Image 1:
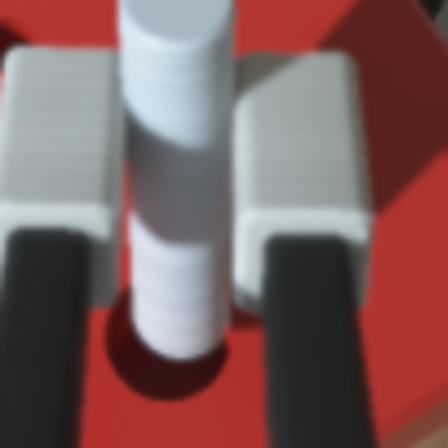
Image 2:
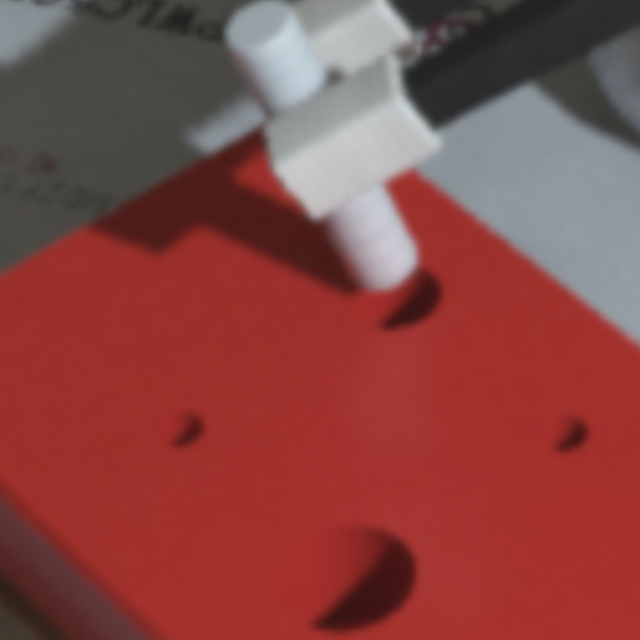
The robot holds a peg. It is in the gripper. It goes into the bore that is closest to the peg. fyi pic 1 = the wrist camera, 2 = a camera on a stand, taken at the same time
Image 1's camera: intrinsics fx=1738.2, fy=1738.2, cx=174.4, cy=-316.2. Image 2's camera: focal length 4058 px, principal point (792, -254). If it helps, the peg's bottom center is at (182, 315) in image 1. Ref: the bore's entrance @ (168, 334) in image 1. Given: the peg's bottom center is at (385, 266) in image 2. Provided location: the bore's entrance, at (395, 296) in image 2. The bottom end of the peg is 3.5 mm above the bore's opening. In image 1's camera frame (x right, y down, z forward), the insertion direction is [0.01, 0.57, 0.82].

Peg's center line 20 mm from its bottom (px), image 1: (180, 164)
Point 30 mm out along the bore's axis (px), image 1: (162, 213)
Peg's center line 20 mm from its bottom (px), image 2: (319, 141)
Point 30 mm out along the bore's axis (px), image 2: (370, 87)
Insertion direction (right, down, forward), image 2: [0.03, 0.81, 0.59]
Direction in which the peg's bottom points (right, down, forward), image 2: [0.28, 0.74, 0.61]
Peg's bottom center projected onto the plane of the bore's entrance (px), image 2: (388, 289)
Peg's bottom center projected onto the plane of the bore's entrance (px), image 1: (183, 327)
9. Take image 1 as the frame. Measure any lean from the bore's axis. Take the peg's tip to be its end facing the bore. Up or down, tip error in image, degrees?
Down 15°
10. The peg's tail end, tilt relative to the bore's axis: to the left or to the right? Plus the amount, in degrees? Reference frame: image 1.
0 degrees
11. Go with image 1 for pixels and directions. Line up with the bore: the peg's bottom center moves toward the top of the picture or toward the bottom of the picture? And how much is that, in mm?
0.6 mm down
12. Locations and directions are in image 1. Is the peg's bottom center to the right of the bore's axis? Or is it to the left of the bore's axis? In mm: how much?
1.2 mm right
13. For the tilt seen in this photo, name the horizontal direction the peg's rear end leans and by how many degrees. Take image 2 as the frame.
Left, 15°
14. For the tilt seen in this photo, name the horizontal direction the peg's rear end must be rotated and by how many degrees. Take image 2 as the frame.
Right, 15°
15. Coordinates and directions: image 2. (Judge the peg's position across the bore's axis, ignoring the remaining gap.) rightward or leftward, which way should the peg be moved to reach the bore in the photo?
rightward
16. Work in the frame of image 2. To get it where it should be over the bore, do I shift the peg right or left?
right
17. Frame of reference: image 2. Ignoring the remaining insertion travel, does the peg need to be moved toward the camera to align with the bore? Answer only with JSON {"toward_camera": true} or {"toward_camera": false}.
{"toward_camera": true}
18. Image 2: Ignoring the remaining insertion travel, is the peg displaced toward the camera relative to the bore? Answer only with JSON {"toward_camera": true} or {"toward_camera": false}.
{"toward_camera": false}
